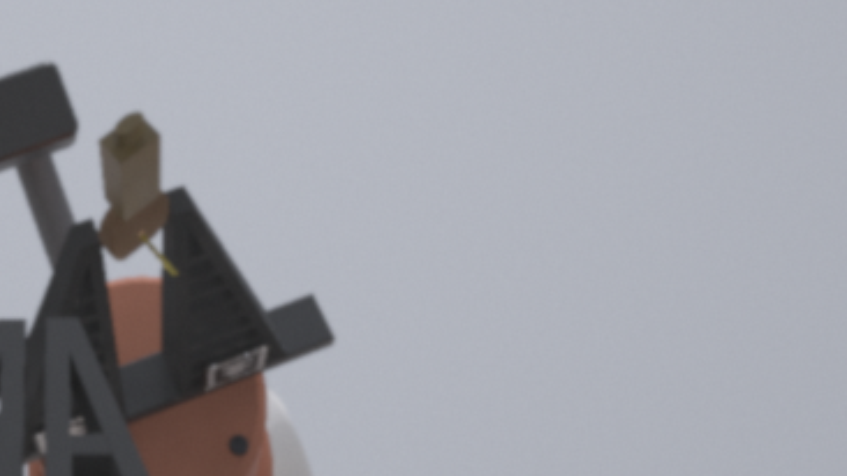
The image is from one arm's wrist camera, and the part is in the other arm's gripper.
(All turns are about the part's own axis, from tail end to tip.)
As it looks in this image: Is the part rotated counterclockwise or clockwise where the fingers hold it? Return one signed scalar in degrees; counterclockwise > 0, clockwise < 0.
18.2

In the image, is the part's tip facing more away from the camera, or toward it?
Toward
